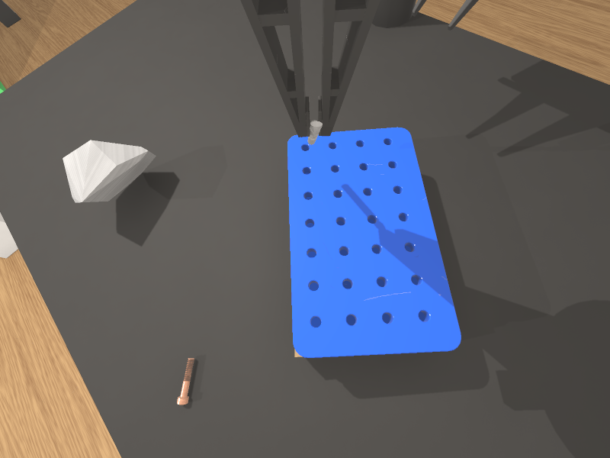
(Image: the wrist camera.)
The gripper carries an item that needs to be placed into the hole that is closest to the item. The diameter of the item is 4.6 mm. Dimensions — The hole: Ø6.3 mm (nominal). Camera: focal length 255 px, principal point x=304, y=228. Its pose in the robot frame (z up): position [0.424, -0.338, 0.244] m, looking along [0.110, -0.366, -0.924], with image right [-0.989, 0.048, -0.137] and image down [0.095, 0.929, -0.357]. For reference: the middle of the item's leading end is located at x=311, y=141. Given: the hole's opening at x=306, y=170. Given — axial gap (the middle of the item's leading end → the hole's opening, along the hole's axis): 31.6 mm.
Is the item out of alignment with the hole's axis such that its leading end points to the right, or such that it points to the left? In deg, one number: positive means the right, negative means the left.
-1
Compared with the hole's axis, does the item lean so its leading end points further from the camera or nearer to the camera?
further
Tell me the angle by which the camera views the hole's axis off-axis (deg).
34 deg
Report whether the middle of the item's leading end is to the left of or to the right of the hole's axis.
right
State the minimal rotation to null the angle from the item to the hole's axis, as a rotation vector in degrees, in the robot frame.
[35, 1, 3]
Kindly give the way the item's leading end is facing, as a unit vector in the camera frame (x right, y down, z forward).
[-0.01, -0.23, 0.97]
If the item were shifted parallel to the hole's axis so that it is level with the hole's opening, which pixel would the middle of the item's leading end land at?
x=312, y=170
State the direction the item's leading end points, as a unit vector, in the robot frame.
[0.09, -0.57, -0.81]
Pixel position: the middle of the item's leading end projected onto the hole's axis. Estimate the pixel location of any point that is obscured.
x=304, y=141
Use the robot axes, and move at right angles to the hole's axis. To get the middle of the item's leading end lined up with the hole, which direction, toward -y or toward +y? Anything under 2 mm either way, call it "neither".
neither
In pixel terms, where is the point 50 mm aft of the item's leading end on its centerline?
x=314, y=129
